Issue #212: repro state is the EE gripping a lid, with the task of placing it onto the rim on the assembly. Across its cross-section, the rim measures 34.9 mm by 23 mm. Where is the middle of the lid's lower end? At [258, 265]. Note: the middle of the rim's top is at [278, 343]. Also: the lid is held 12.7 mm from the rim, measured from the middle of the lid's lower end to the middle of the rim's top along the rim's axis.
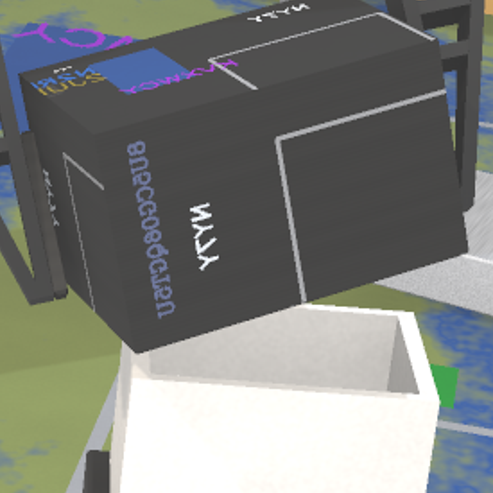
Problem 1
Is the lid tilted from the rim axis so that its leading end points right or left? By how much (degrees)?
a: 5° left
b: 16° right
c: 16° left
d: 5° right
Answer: b

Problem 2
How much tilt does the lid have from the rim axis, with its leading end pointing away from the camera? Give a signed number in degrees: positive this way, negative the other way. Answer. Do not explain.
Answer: -1

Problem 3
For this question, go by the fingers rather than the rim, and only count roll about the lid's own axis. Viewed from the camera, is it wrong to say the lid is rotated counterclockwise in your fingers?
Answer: No

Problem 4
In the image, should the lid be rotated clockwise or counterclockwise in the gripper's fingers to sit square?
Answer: clockwise

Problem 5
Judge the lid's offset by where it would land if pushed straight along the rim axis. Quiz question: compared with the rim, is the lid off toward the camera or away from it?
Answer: Toward it

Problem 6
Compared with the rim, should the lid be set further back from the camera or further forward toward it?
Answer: Further back

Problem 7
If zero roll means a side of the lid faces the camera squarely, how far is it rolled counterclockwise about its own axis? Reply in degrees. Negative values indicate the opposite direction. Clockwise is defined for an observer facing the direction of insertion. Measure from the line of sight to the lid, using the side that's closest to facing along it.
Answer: 18

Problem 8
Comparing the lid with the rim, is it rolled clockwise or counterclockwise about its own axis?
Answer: Counterclockwise

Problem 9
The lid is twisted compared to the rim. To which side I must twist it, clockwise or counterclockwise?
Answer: Clockwise

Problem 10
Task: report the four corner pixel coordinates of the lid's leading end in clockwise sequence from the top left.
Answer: [58, 277], [366, 186], [469, 254], [135, 356]

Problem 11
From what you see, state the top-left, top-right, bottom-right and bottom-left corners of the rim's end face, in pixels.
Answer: [127, 289], [413, 312], [440, 401], [132, 378]

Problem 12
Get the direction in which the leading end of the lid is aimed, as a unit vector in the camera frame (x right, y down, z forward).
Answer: [0.17, 0.94, 0.30]

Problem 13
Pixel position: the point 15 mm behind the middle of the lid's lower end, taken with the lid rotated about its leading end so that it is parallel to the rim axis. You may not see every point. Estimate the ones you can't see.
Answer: [273, 142]

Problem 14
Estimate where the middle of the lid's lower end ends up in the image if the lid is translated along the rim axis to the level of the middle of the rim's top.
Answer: [245, 366]

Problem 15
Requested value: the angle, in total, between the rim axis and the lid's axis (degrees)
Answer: 16
